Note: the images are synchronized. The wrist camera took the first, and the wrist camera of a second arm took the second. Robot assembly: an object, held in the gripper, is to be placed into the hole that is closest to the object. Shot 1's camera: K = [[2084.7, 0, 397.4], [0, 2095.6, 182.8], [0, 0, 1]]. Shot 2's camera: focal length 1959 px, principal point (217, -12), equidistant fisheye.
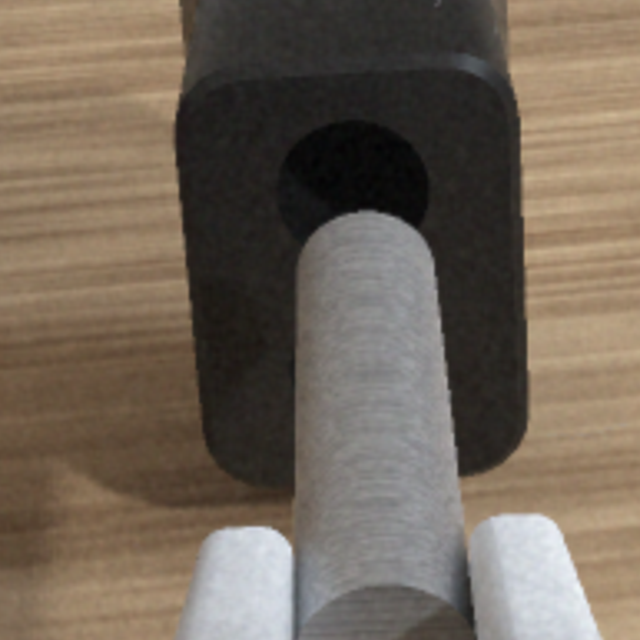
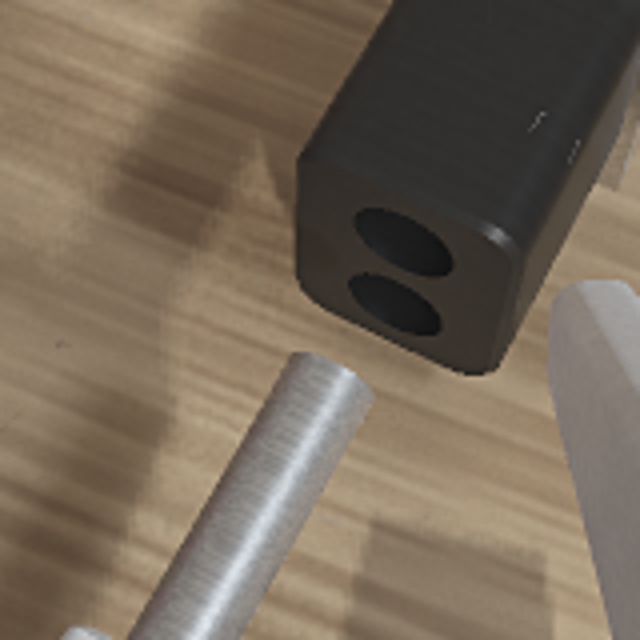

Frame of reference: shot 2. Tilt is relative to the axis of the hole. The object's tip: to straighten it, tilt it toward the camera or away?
Away, by 3°.

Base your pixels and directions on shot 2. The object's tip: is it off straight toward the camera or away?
Toward, by 3°.

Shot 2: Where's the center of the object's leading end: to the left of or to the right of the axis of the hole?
Right

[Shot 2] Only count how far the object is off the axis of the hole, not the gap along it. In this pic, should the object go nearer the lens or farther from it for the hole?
Farther

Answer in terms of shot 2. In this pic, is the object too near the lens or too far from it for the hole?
Too near
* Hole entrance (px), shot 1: (353, 192)
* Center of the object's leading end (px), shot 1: (365, 274)
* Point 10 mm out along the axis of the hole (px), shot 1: (354, 229)
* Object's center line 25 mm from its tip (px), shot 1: (372, 411)
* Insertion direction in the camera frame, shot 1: [-0.03, -0.37, 0.93]
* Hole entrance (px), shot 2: (403, 243)
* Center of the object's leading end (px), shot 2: (332, 377)
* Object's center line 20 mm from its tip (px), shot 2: (264, 496)
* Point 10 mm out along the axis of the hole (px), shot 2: (372, 297)
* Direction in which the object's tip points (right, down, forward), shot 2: [0.48, -0.76, 0.44]
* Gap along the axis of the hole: 24.7 mm
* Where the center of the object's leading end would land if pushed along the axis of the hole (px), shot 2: (410, 241)
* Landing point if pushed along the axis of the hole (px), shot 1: (361, 178)

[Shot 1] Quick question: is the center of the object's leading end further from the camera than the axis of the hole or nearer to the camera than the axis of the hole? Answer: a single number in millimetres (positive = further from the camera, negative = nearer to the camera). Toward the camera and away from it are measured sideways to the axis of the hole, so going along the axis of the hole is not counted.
-1.6

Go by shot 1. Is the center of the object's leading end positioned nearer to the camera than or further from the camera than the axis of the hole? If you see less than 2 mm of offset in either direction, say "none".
none
